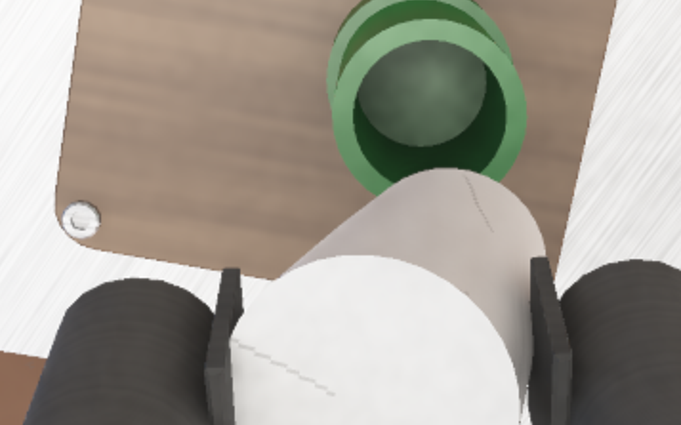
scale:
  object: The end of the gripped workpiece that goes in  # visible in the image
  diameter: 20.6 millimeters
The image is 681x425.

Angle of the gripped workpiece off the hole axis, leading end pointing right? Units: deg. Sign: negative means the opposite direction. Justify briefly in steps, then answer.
Leading end at (450, 262)
30 mm back along its center line: (385, 372)
If it were straight, that would be at (472, 367)
The difference has a component of 86.7 px left
At about 13.28 px/mm, that's 86.7 / 13.28 = 6.5 mm
Its back end leans asin(6.5 / 30) = 13° that way, so its leading end points right
So: 13
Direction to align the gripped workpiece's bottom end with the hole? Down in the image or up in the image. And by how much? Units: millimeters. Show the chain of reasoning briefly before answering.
Leading end at (450, 262), hole at (430, 117)
Gap along the axis ≈ 60.0 mm
Pushed straight in, it lands at (426, 149)
Its miss has a component of 32.6 px down in the image
Scale that way ≈ 7.09 px/mm
Offset = 32.6 / 7.09 = 4.6 mm
So: 4.6 mm up
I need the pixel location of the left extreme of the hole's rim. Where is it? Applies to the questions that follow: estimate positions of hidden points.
(352, 117)
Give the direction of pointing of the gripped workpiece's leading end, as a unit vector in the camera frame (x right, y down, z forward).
[0.15, -0.25, 0.96]
